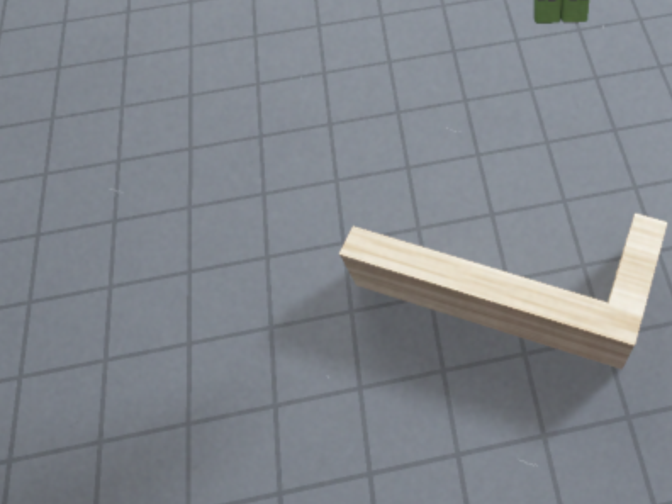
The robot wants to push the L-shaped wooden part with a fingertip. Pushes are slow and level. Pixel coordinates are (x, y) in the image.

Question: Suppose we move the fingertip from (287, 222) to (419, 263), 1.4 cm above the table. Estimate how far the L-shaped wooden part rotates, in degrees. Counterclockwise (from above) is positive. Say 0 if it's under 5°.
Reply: 0
